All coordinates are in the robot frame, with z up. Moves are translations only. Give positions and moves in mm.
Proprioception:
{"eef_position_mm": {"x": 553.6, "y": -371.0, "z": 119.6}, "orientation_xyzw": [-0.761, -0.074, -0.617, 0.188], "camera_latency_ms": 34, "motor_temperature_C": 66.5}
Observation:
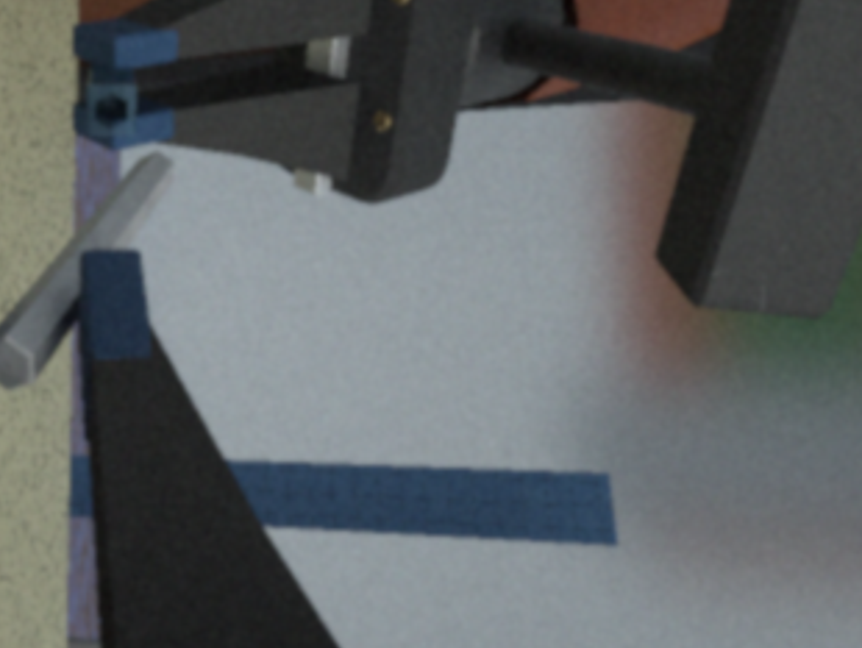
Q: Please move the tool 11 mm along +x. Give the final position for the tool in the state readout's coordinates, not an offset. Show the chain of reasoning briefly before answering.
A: Now at {"x": 553.6, "y": -371.0, "z": 119.6}
Move by {"x": 11.0, "y": 0.0, "z": 0.0}
x: 553.6 + 11.0 = 564.6
y: -371.0 + 0.0 = -371.0
z: 119.6 + 0.0 = 119.6
Final answer: {"x": 564.6, "y": -371.0, "z": 119.6}
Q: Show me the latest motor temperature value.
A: 66.5 C
